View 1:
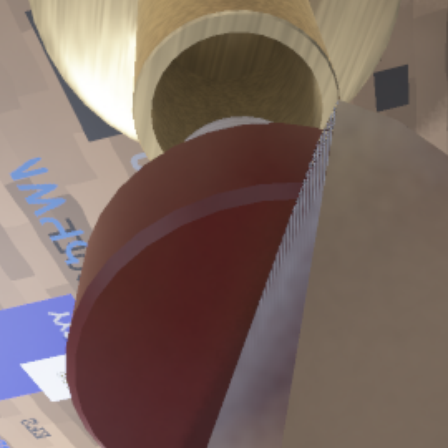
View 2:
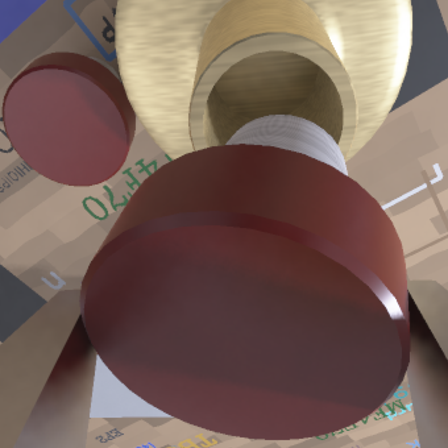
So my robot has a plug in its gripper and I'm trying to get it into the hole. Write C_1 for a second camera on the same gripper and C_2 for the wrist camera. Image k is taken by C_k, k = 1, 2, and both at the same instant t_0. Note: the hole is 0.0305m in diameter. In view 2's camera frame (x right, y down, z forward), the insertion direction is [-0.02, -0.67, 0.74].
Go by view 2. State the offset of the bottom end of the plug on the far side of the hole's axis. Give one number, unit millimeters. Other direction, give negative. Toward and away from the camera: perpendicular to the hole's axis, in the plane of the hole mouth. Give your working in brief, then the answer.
View 2: leading end at (282, 176), hole at (273, 127)
View 1: leading end at (241, 192), hole at (238, 118)
Let g be the gap along the axis, d the offset away from view 2's camera, and s the offset to the right in view 2
s ≈ 0.4 mm
In view 2 it looks 8.9 mm out along the axis: 0.38 g + 0.93 d = 8.9
In view 1 it looks 10.9 mm out along the axis: 0.52 g - 0.26 d + 0.82 s = 10.9
Solving: g = 20.9 mm, d = 1.0 mm
Answer: 1.0

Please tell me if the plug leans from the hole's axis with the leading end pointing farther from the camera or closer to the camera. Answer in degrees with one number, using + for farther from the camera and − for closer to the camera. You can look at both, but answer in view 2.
-2

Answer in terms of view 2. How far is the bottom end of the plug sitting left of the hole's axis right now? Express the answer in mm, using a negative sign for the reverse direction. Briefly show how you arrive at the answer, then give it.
Leading end at (282, 176), hole at (273, 127)
Gap along the axis ≈ 20.9 mm
Pushed straight in, it lands at (275, 131)
Its miss has a component of 1.9 px right
Scale that way ≈ 4.6 px/mm
Offset = 1.9 / 4.6 = 0.4 mm
Answer: -0.4

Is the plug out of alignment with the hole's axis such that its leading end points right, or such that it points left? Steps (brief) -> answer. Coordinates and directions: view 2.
Leading end at (282, 176)
30 mm back along its center line: (255, 282)
If it were straight, that would be at (296, 275)
The difference has a component of 41.9 px left
At about 6.9 px/mm, that's 41.9 / 6.9 = 6.1 mm
Its rear end leans asin(6.1 / 30) = 12° that way, so its leading end points right
Answer: right
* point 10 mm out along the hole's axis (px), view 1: (242, 150)
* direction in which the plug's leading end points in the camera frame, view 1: [-0.12, -0.60, 0.79]
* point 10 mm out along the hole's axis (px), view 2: (276, 146)
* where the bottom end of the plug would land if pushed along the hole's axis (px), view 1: (231, 119)
